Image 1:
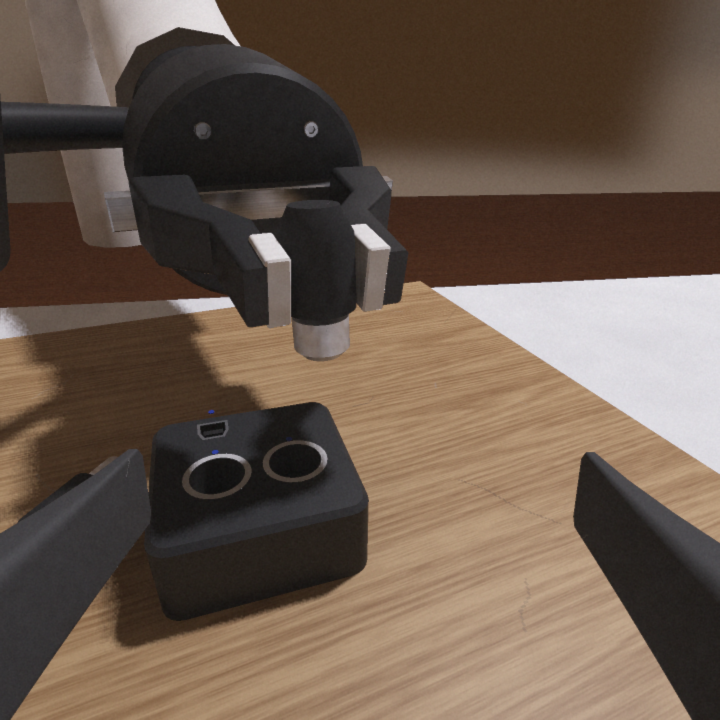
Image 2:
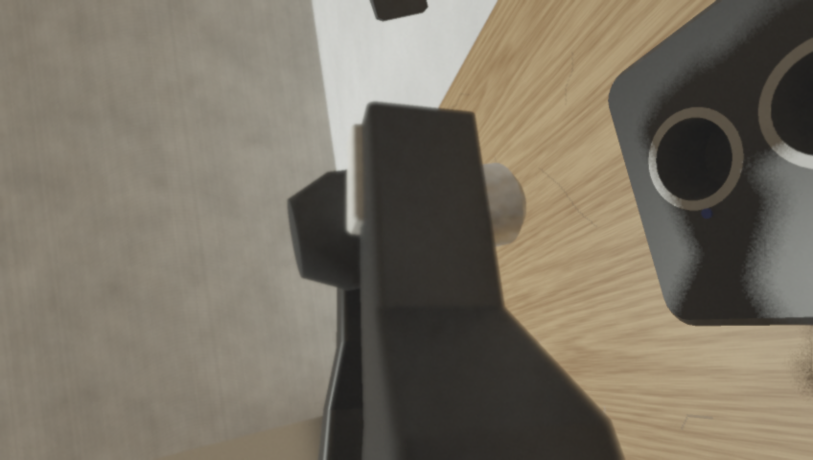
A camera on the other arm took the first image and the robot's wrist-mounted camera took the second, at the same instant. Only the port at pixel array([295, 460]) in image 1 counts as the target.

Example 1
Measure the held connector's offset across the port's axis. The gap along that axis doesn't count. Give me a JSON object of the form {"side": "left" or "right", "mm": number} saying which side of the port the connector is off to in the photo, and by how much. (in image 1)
{"side": "right", "mm": 9.7}
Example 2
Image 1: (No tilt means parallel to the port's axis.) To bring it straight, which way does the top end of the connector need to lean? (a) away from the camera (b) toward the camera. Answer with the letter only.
b
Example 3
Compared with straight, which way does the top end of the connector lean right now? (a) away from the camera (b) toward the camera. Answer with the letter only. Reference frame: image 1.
a
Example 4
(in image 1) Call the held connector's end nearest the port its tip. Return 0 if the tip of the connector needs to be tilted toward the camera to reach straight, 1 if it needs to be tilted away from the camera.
1
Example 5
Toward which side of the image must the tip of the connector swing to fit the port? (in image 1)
Left
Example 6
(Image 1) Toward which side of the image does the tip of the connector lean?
Right
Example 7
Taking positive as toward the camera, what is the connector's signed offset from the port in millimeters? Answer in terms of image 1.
-3.5 mm
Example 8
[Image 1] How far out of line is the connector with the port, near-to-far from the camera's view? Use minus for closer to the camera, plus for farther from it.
+3.5 mm
